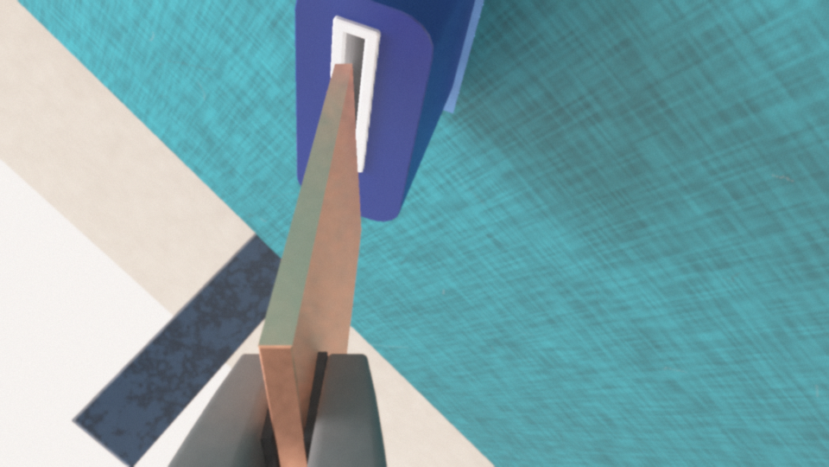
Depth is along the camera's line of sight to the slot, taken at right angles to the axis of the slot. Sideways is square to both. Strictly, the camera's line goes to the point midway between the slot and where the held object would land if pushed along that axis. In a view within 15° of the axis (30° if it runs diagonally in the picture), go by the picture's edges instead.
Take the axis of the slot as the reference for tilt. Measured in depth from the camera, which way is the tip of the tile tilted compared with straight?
Away from the camera
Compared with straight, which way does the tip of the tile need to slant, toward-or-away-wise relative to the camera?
Toward the camera
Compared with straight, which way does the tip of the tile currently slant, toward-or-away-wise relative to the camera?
Away from the camera
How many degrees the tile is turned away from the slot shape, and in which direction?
12° counterclockwise
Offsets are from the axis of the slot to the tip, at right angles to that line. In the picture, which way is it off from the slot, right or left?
right
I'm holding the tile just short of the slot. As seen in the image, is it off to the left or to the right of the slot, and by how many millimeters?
To the right, 5.5 mm
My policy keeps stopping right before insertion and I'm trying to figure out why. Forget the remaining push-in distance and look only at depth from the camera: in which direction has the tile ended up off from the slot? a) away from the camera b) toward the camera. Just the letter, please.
b
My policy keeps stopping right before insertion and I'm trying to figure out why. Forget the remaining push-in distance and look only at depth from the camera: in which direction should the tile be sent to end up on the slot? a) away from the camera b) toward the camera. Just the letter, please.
a
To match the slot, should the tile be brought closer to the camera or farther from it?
Farther
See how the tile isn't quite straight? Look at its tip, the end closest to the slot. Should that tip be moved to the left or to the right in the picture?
Right
